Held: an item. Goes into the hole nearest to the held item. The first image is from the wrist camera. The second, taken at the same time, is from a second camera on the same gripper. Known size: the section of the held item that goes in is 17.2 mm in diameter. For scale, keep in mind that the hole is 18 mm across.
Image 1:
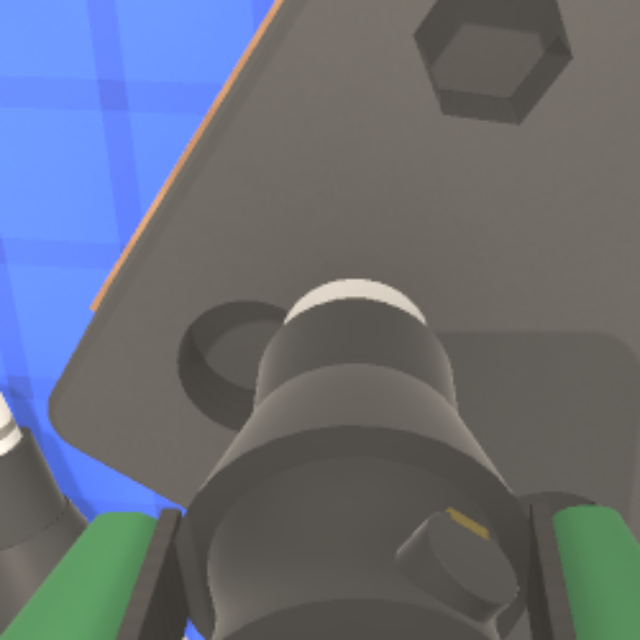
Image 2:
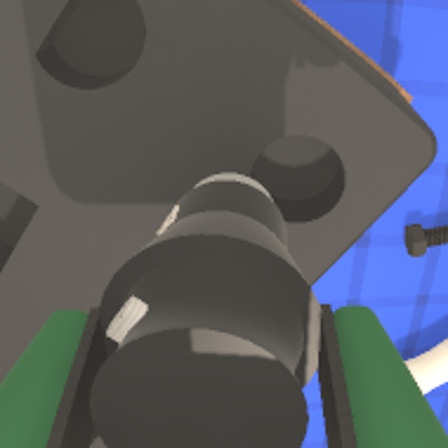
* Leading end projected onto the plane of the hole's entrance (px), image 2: [230, 205]
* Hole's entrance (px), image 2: [298, 180]

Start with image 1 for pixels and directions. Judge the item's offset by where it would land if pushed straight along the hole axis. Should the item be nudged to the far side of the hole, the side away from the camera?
Yes

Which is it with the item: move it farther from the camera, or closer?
Move it farther from the camera, 7.7 mm.
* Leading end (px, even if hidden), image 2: [230, 211]
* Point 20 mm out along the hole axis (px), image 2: [305, 227]
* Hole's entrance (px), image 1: [252, 370]

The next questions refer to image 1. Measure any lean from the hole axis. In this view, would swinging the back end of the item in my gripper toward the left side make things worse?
No
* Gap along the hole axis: 2.7 mm
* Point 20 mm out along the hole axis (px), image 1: [231, 462]
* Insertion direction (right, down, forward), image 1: [-0.02, -0.61, 0.79]
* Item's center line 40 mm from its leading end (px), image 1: [356, 567]
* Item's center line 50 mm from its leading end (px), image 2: [203, 380]

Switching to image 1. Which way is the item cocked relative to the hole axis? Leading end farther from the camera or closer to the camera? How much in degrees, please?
Closer, 1°

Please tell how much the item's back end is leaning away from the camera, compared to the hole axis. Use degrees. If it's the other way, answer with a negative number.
1
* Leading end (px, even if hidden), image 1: [355, 339]
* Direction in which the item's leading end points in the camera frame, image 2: [0.05, -0.56, 0.83]
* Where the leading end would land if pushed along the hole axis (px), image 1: [356, 328]
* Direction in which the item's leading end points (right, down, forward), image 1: [-0.04, -0.63, 0.77]
